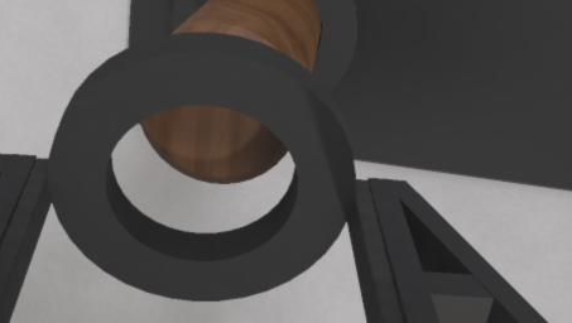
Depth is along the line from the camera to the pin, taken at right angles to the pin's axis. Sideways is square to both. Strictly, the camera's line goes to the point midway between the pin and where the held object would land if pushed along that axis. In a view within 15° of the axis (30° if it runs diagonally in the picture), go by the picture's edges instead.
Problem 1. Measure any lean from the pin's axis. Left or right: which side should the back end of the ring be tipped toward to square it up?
Left
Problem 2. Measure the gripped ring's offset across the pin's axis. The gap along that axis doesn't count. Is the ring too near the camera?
No
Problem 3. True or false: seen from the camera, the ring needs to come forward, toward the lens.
True
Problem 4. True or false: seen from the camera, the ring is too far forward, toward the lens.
False
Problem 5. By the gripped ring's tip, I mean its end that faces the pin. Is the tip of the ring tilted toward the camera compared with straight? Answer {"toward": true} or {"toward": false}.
{"toward": true}
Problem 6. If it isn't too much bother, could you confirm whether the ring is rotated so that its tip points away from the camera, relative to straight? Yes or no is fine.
No
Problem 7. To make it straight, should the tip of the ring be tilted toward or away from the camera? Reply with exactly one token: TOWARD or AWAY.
AWAY
